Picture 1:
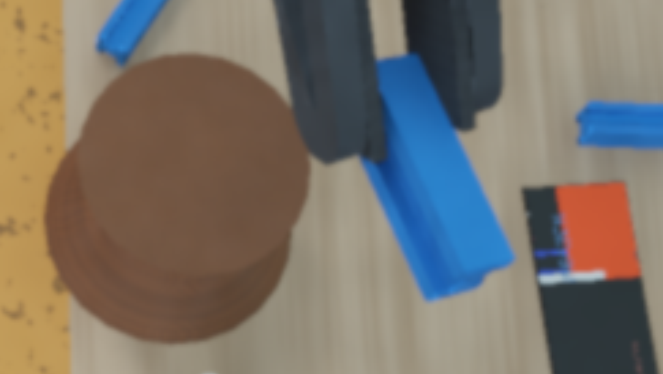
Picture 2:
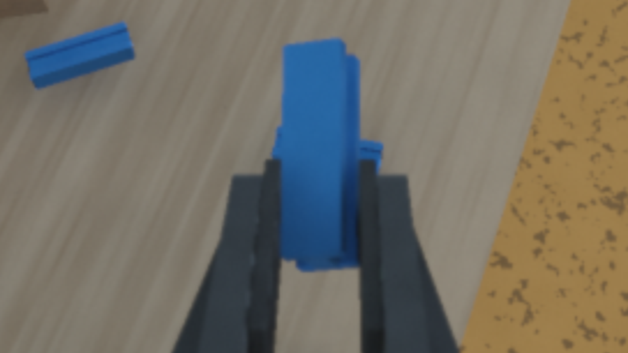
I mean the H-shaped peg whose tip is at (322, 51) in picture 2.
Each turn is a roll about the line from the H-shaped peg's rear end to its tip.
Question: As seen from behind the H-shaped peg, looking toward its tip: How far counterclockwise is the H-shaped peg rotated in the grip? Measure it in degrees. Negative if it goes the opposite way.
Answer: +19
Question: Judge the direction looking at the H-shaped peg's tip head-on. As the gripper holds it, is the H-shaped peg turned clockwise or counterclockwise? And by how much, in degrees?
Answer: Clockwise, 19°
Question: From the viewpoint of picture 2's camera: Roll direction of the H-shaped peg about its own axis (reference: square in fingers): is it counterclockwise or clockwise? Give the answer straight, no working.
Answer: Counterclockwise
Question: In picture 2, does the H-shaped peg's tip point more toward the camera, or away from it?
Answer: Away
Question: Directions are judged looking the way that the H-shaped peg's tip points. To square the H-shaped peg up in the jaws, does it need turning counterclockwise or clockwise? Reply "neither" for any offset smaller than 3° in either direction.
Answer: Clockwise
